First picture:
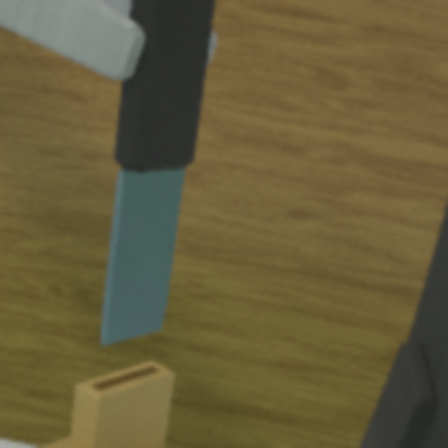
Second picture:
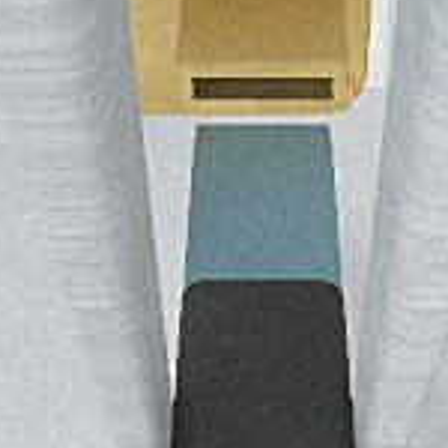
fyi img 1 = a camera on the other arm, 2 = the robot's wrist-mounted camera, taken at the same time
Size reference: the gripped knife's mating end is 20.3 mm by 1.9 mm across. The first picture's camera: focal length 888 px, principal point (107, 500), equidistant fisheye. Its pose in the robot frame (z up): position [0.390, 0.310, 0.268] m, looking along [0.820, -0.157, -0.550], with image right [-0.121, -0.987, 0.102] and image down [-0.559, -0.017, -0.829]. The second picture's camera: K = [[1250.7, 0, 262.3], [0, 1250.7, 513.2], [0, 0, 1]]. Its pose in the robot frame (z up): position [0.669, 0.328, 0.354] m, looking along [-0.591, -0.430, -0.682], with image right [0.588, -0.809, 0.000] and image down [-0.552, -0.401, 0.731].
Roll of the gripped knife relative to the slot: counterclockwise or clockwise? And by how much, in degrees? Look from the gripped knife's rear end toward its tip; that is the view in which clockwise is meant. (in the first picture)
0.0°

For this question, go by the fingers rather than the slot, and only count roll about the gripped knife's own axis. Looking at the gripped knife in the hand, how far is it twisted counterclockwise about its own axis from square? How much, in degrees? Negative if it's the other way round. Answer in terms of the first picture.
0.0
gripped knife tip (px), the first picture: (132, 336)
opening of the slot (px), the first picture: (126, 377)
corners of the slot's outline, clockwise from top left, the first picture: (89, 385), (152, 365), (162, 370), (99, 390)
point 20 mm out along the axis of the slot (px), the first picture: (136, 304)
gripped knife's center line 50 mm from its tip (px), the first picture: (157, 138)
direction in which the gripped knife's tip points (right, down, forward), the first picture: [-0.10, 0.83, 0.55]
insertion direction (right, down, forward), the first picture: [-0.10, 0.83, 0.55]
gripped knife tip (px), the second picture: (262, 126)
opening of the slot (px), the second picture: (262, 88)
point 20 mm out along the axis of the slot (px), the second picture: (262, 157)
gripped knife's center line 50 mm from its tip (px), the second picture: (262, 337)
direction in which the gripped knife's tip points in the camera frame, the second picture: [0.00, -0.73, 0.68]
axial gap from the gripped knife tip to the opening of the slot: 11.4 mm
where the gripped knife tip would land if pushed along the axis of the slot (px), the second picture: (262, 88)
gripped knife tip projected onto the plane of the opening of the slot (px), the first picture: (126, 377)
